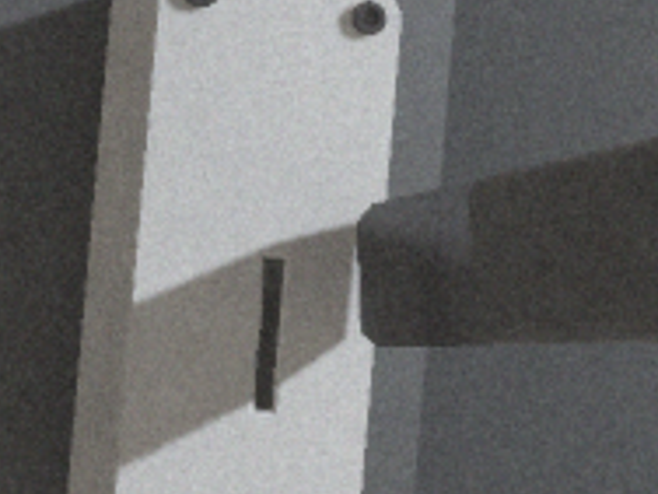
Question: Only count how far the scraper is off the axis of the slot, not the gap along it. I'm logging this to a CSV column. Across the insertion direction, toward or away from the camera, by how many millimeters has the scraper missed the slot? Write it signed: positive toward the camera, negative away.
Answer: -12.0

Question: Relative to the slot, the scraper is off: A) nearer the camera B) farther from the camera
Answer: B

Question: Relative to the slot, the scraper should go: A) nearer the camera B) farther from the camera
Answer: A

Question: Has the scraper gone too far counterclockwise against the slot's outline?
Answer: Yes

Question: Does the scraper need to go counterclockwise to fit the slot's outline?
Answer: No

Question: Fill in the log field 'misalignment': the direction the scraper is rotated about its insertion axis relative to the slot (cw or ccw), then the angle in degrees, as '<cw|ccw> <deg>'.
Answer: ccw 5

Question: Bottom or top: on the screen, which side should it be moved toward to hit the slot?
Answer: bottom

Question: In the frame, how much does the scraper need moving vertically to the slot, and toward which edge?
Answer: 11.2 mm, toward the bottom edge

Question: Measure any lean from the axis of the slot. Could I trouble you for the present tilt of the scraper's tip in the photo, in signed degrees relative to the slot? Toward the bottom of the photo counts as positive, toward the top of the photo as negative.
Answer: +5°

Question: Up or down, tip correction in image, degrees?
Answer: Up 5°

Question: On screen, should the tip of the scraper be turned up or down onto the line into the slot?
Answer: up
